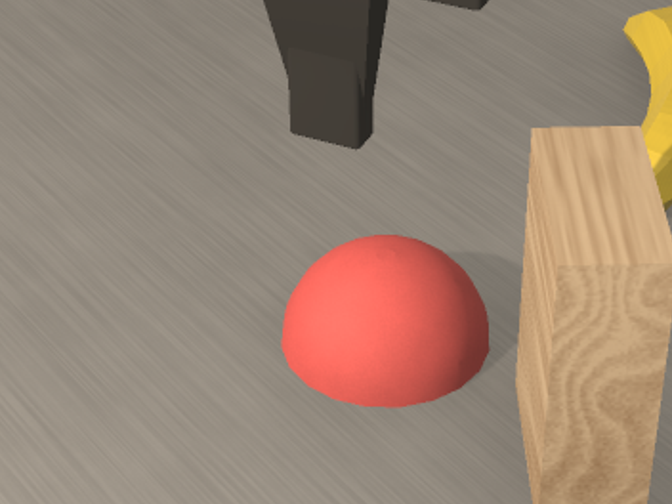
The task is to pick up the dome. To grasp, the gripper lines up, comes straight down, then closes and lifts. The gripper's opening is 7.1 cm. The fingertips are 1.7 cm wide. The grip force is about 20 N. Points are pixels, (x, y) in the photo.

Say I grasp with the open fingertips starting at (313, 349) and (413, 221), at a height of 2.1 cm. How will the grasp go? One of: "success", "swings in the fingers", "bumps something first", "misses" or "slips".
slips
